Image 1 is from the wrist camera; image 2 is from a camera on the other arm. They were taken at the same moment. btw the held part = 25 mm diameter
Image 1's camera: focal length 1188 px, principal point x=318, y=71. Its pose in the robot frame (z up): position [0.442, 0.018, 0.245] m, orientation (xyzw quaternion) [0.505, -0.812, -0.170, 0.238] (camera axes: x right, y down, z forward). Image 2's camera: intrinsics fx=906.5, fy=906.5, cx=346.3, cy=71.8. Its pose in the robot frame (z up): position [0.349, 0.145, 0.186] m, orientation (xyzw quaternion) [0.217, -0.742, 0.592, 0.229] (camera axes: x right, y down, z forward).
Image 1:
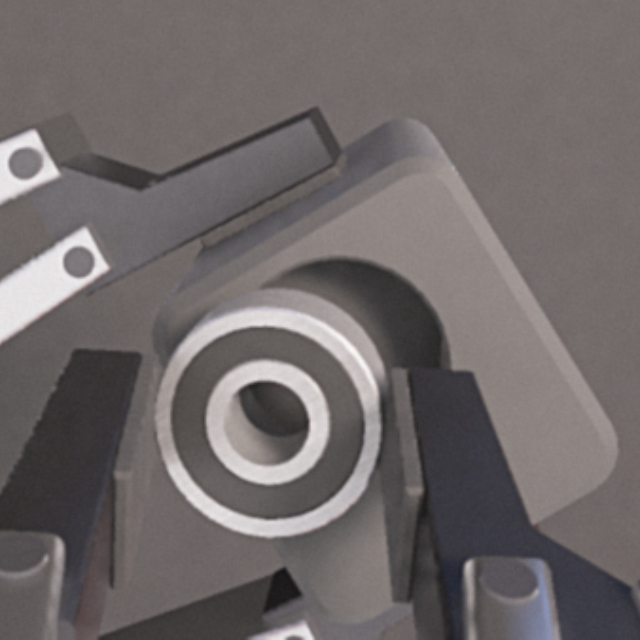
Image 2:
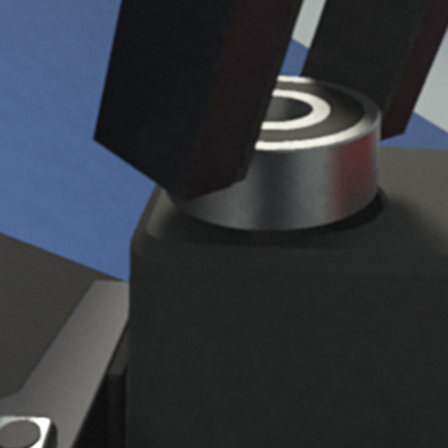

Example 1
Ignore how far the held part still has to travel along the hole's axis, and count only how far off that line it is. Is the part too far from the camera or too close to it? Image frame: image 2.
Too close to the camera, by 6.9 mm.

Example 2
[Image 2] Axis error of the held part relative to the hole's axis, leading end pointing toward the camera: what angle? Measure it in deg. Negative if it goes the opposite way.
-4

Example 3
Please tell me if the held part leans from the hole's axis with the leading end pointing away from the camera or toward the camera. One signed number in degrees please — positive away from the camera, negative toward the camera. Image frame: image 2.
4

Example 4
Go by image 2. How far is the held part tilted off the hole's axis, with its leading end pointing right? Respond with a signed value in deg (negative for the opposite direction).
3

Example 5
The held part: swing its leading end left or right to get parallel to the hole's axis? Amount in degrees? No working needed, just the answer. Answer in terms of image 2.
3° left

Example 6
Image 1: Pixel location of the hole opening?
x=338, y=366

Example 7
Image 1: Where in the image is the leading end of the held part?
x=279, y=396

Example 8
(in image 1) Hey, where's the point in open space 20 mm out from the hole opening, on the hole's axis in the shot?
x=335, y=424

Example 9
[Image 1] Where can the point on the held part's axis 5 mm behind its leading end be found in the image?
x=272, y=410

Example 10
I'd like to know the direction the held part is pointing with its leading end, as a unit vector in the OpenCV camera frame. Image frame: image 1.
[0.12, -0.05, 0.99]

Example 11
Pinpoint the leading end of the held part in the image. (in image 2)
x=272, y=180

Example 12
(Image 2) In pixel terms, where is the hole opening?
x=284, y=193

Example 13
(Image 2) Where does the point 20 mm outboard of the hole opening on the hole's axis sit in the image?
x=293, y=38

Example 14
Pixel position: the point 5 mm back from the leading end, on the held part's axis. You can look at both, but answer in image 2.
x=272, y=141

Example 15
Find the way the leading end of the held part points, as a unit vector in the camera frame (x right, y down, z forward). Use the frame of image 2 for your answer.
[-0.03, 0.95, 0.30]

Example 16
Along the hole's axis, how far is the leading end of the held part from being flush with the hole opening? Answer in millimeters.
4.0 mm

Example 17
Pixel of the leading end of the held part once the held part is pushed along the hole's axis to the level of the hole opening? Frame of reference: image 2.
x=270, y=212

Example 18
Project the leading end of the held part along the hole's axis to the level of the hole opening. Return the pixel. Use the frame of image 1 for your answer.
x=281, y=385
